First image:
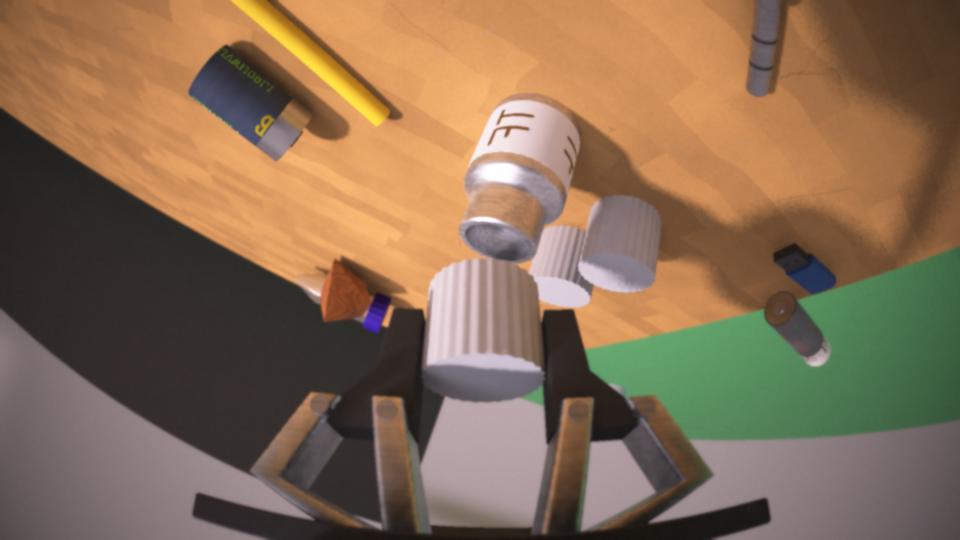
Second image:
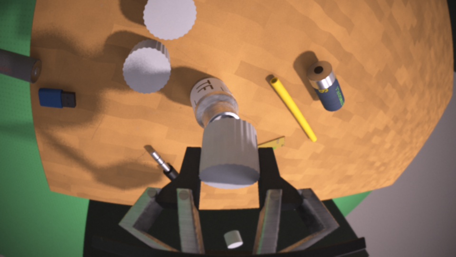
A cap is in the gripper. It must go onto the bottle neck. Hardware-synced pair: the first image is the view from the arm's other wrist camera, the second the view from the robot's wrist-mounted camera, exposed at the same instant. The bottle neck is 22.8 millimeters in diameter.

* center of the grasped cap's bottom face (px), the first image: (483, 293)
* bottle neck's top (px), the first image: (496, 243)
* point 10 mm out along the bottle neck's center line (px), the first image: (485, 274)
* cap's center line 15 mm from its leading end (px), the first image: (483, 341)
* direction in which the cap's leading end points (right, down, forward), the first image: [0.02, -0.77, 0.64]
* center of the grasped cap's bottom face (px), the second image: (229, 135)
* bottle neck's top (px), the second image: (224, 127)
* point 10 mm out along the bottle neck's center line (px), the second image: (228, 137)
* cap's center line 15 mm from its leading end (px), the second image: (229, 158)
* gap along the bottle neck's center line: 13.5 mm
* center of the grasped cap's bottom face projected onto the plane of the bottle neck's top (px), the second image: (223, 121)
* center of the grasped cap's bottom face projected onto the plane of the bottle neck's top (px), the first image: (498, 251)

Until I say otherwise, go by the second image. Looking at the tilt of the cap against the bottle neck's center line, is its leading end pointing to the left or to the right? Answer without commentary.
right

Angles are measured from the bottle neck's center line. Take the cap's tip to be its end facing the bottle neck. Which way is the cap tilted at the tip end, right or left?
Right

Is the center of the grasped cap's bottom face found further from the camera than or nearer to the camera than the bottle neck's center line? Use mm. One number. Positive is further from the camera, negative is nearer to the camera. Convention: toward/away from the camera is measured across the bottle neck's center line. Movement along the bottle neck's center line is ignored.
-4.4

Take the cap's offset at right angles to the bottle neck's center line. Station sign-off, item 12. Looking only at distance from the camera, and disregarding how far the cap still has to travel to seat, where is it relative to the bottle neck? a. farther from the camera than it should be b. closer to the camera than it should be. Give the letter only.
b

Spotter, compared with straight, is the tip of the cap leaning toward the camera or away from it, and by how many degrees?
Toward the camera, 8°

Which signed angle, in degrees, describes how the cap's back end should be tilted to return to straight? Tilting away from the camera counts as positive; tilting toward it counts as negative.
-8°
